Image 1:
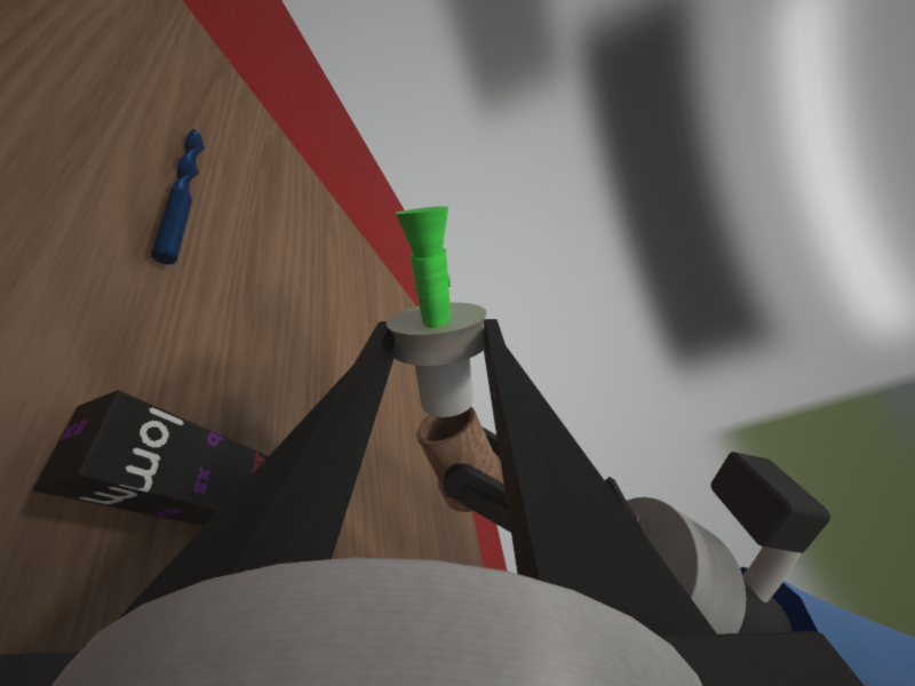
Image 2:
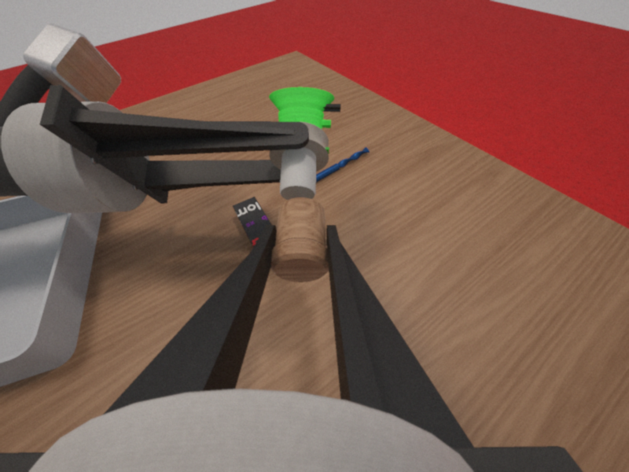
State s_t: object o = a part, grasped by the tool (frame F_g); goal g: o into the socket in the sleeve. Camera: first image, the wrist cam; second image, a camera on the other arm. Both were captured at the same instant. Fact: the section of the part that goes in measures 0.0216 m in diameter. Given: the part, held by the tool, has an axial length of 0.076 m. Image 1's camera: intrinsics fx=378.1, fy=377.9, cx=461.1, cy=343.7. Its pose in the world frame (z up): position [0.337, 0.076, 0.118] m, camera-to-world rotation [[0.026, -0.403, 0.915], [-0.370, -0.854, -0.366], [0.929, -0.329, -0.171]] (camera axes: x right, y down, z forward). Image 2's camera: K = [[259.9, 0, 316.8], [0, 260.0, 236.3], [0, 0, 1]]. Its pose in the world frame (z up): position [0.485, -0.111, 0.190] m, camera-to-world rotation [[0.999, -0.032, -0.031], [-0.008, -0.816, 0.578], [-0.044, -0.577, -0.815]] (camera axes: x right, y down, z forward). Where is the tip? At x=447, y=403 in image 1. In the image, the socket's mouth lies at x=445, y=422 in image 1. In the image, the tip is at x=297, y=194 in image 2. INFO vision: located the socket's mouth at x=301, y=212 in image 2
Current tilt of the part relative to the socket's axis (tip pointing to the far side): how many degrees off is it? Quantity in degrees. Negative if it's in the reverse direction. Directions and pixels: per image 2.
15
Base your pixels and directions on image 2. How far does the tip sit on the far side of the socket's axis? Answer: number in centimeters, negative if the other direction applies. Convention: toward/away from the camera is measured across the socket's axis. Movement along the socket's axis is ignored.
-0.48
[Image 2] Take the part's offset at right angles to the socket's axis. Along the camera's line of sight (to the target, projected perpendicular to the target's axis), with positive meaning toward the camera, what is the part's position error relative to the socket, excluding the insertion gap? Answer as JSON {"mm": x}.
{"mm": 4.8}
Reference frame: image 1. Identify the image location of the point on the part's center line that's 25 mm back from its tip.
x=440, y=347
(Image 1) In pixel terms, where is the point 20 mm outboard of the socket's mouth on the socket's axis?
x=427, y=384
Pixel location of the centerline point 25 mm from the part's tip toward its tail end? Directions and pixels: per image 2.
x=299, y=159
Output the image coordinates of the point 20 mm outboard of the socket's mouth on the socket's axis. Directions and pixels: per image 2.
x=302, y=188
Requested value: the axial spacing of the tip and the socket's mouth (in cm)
1.01 cm
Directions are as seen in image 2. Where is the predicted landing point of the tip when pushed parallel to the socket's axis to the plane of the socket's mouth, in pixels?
x=297, y=207
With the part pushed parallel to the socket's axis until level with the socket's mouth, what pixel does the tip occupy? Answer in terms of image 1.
x=456, y=422
